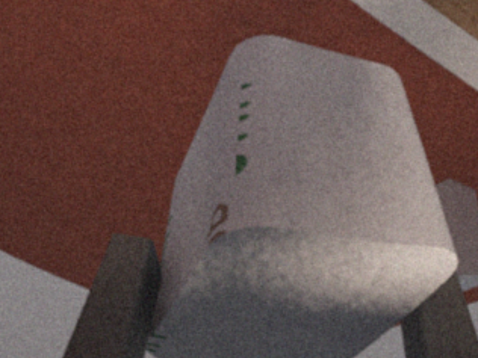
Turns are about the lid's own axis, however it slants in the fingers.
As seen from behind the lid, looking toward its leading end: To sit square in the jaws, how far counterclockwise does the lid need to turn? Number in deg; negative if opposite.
19.9
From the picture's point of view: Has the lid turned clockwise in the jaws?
Yes
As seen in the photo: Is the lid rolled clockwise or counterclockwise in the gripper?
Clockwise
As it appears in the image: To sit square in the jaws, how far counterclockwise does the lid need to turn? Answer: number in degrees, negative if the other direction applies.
19.9
